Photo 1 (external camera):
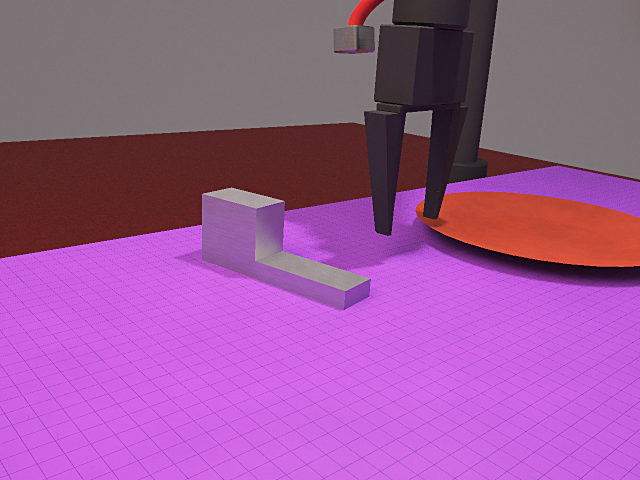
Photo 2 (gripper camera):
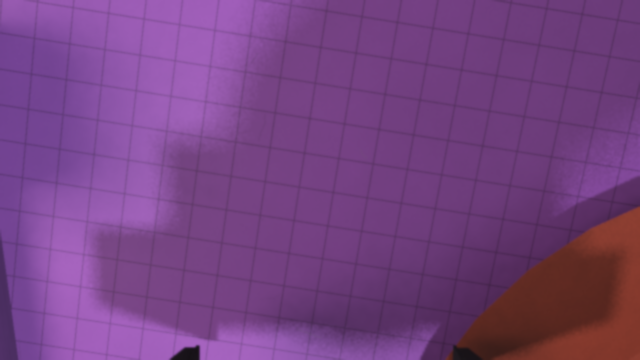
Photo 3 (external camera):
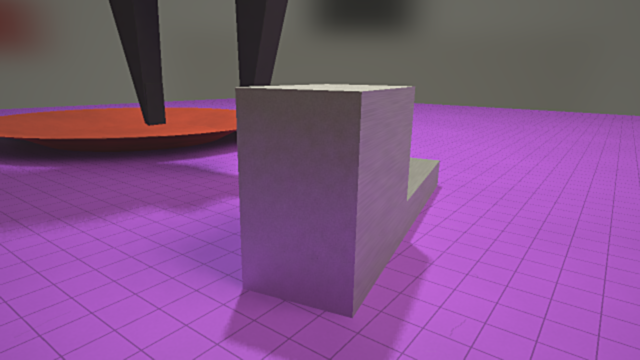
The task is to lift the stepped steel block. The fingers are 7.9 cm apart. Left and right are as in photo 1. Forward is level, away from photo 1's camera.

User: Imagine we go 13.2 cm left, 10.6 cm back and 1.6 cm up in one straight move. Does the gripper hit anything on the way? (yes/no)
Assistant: no
